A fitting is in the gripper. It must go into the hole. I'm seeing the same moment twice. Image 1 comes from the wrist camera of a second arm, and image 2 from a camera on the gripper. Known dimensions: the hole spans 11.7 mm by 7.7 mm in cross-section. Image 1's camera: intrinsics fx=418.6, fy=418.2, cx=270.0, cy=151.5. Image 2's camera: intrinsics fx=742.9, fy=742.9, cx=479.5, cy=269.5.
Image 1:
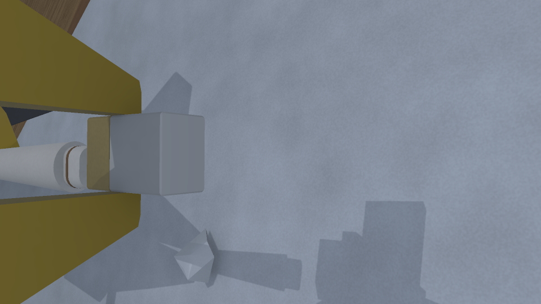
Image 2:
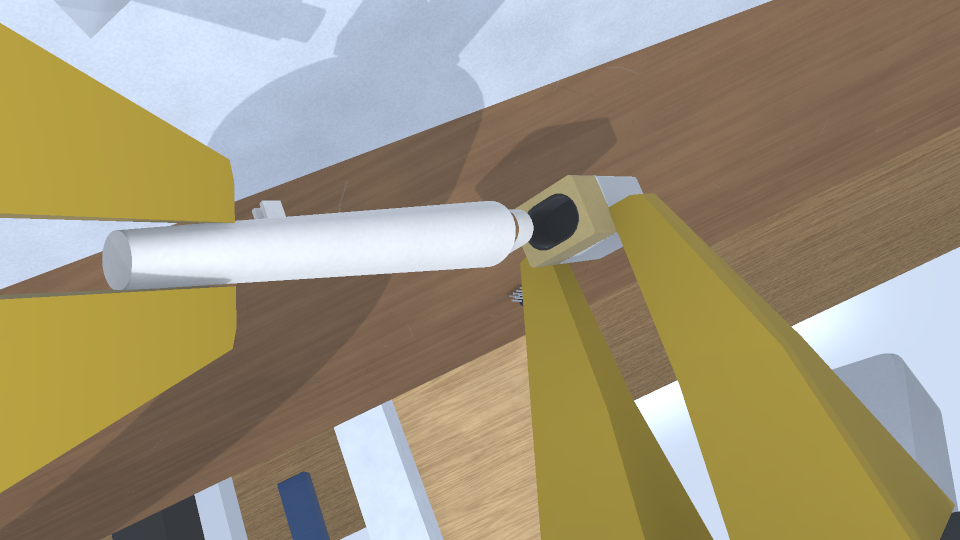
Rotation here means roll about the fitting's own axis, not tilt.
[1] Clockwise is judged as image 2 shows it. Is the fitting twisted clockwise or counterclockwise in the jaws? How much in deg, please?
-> 24° counterclockwise
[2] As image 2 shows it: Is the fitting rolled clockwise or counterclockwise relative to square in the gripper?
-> Counterclockwise
